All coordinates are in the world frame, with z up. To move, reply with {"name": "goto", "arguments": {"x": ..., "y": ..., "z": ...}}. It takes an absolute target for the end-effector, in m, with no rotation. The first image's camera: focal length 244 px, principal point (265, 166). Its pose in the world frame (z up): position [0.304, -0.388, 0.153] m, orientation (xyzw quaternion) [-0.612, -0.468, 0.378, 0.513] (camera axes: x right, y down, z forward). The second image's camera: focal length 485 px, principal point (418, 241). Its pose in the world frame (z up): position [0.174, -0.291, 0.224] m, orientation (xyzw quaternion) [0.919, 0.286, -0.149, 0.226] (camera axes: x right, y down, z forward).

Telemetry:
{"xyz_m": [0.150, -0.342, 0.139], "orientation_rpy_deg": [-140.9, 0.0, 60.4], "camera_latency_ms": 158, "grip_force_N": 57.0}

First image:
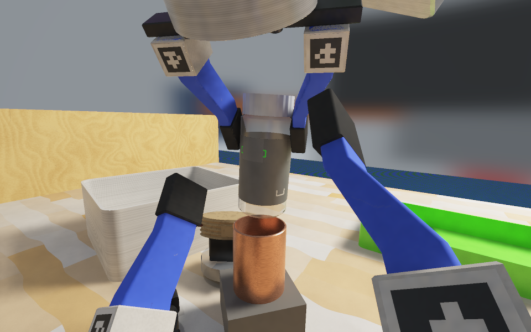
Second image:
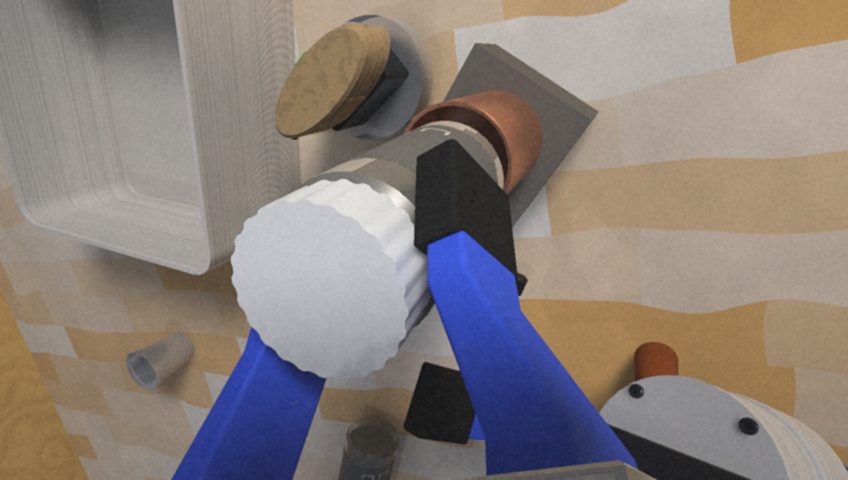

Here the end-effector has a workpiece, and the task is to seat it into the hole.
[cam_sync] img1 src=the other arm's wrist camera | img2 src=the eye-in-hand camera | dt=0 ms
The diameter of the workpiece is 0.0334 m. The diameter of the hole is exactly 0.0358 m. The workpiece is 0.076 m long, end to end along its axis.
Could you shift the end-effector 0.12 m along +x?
{"name": "goto", "arguments": {"x": 0.270, "y": -0.342, "z": 0.139}}
